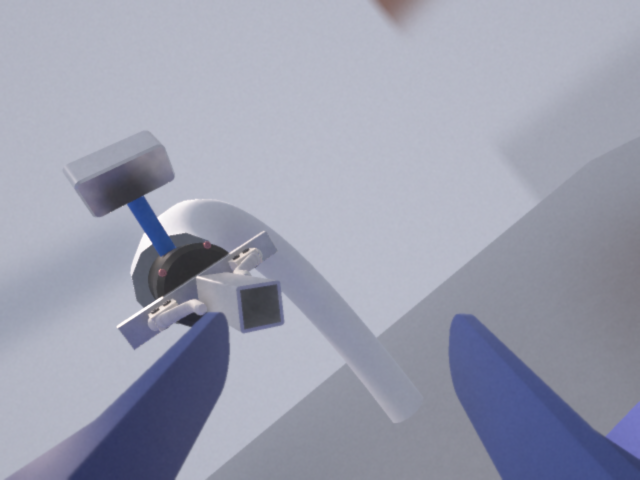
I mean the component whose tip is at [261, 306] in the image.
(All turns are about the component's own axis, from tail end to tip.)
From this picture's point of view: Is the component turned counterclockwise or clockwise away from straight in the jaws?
clockwise
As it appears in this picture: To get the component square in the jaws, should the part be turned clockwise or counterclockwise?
counterclockwise
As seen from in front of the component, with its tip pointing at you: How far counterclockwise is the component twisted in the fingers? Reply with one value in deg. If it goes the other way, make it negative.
-26
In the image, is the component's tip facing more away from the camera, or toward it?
toward
